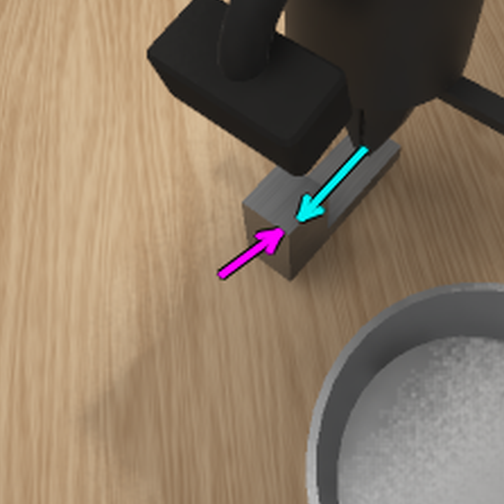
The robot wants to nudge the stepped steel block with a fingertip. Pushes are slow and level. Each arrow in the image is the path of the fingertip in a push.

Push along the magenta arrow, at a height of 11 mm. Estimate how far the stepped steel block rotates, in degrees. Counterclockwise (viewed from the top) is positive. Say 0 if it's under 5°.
0
